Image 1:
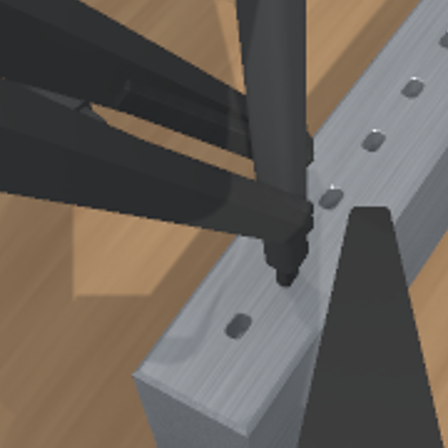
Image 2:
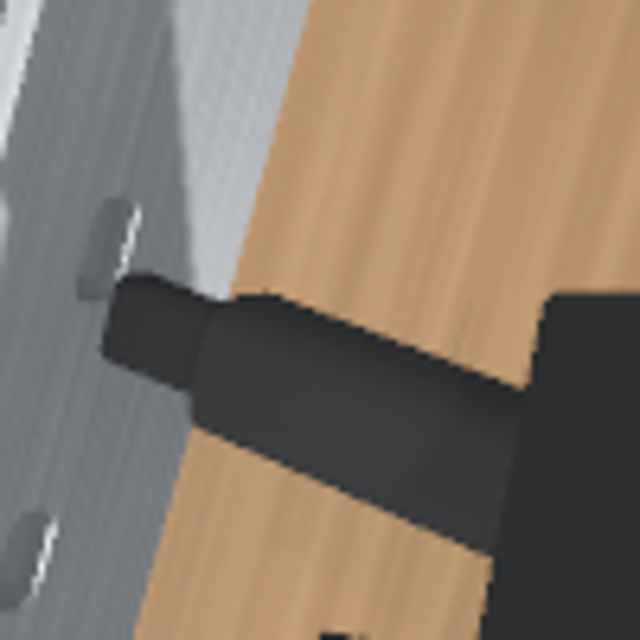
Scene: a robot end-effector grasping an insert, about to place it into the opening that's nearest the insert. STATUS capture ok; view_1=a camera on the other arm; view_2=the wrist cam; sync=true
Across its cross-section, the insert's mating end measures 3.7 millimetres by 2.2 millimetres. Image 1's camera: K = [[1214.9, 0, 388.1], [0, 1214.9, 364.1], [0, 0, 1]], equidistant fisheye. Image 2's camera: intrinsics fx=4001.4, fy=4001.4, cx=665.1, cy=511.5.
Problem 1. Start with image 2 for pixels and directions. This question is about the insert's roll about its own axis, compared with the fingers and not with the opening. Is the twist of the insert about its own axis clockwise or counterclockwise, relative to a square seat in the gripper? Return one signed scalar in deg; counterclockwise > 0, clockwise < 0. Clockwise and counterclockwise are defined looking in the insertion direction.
-30
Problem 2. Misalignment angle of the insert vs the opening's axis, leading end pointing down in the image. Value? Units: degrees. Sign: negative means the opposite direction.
1
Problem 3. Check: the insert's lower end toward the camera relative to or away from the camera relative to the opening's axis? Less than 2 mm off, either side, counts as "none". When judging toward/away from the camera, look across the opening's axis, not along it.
Away
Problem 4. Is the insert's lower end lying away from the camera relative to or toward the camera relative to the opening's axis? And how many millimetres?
Away, 3 mm
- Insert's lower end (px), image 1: (288, 277)
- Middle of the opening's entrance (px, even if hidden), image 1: (286, 259)
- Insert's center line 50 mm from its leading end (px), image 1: (272, 29)
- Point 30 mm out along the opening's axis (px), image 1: (274, 129)
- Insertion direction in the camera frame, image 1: [-0.02, 0.48, 0.88]
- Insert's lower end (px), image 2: (123, 314)
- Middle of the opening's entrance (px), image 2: (107, 250)
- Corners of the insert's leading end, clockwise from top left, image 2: (117, 271), (150, 267), (129, 356), (96, 361)
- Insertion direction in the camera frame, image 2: [-0.84, -0.37, 0.40]
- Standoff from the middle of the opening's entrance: 0 mm
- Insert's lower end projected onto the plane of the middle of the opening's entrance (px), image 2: (119, 312)
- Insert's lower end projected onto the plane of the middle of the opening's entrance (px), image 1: (288, 278)
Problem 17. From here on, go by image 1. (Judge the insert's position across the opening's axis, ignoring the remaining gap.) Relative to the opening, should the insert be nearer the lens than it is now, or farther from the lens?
Farther
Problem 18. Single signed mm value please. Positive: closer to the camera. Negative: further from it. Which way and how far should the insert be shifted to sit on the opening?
-3
